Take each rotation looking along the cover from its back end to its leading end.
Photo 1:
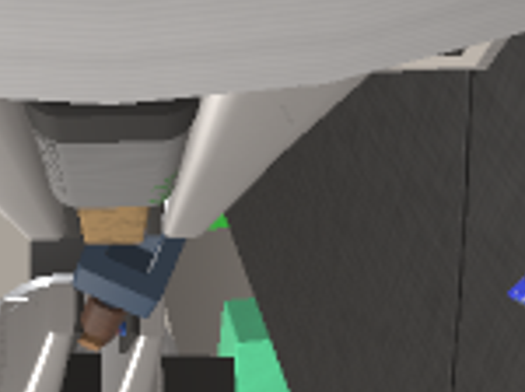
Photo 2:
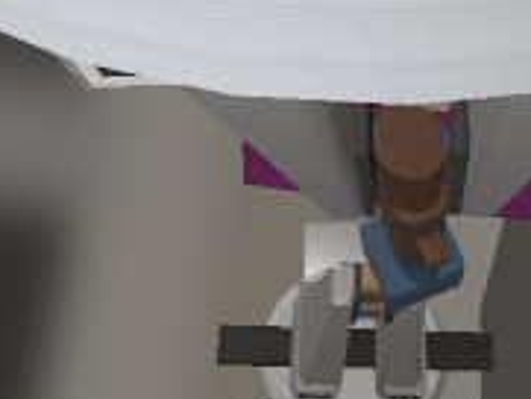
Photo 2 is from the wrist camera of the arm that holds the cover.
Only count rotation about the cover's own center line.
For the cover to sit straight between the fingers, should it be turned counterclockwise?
No
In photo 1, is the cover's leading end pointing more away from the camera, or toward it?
Toward
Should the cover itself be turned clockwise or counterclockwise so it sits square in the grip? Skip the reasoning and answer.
Clockwise
